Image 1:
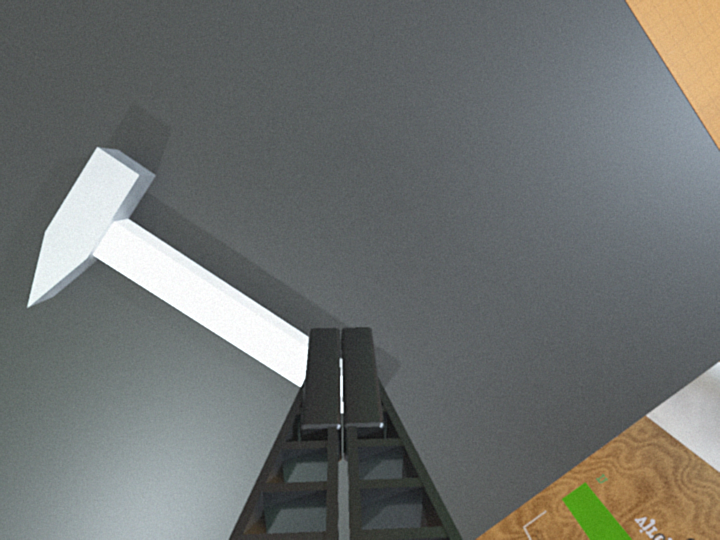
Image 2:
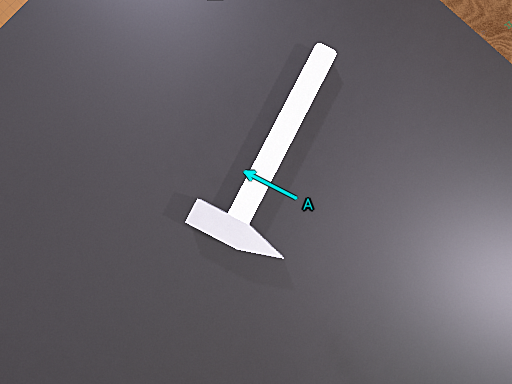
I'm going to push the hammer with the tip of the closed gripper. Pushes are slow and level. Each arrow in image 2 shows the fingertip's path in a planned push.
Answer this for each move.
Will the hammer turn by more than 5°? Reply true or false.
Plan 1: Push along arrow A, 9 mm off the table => true
